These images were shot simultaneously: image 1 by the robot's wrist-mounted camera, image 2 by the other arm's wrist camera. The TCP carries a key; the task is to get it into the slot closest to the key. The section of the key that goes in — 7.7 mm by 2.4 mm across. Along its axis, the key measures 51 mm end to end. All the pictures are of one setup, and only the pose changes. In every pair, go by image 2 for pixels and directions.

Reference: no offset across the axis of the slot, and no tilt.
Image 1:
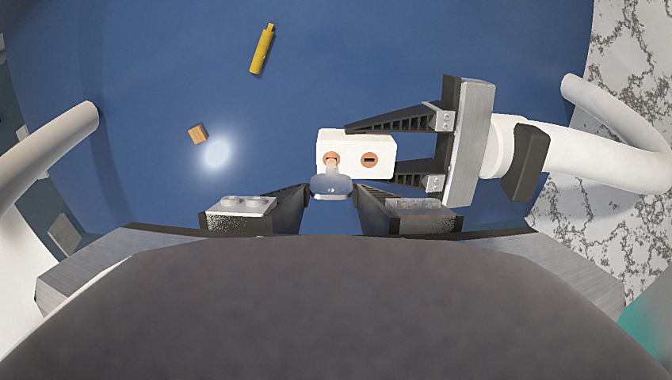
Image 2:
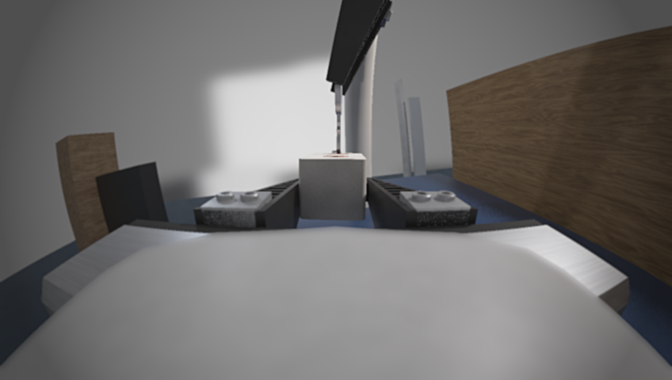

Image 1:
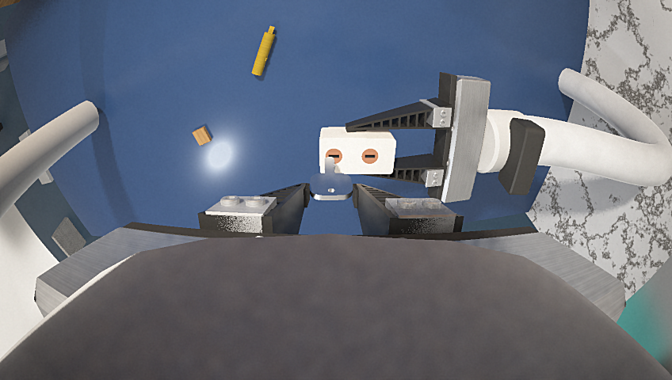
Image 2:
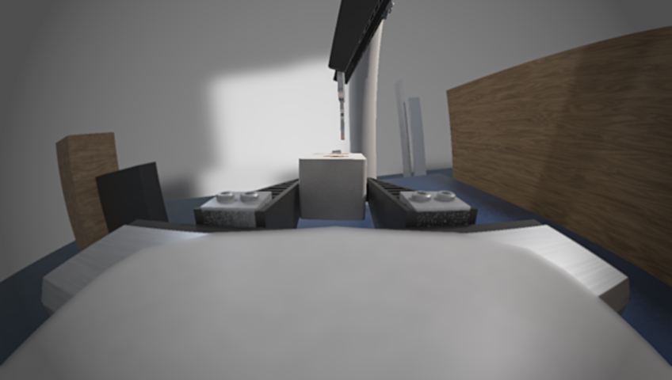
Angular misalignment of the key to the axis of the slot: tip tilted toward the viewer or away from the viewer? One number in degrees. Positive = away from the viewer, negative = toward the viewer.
2
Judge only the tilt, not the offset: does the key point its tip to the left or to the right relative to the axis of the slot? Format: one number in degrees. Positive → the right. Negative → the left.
2
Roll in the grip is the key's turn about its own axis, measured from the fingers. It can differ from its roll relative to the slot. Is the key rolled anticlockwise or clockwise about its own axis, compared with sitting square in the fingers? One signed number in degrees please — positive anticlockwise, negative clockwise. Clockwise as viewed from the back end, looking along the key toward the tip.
0
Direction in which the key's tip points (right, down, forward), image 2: [0.03, 0.98, 0.20]

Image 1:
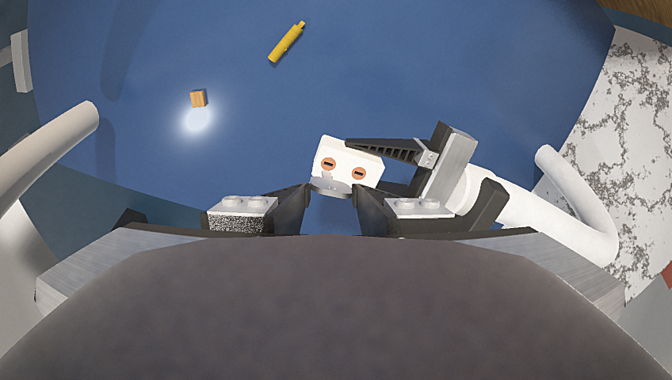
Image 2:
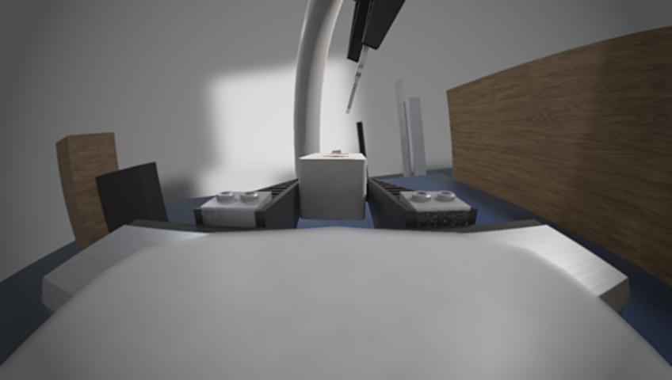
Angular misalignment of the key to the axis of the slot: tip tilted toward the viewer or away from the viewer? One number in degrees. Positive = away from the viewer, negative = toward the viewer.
1
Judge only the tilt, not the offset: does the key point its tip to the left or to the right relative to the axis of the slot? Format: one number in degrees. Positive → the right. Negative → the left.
-15
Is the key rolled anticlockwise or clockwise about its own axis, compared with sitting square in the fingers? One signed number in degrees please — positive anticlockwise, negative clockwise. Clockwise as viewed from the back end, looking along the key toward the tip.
-14
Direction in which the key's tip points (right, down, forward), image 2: [-0.26, 0.95, 0.20]
